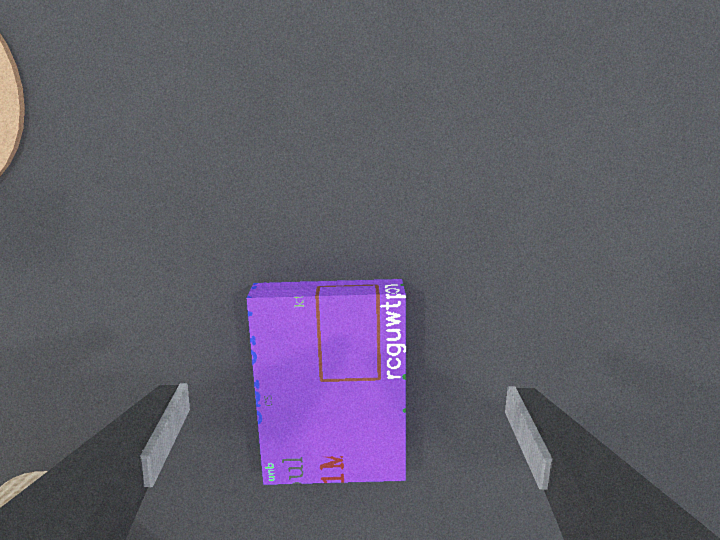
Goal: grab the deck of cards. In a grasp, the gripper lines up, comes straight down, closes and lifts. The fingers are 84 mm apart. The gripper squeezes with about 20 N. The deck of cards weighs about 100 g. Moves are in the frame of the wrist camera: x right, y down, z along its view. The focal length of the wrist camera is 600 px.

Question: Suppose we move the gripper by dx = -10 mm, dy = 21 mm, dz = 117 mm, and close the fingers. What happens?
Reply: It's held firmly, and lifts cleanly.
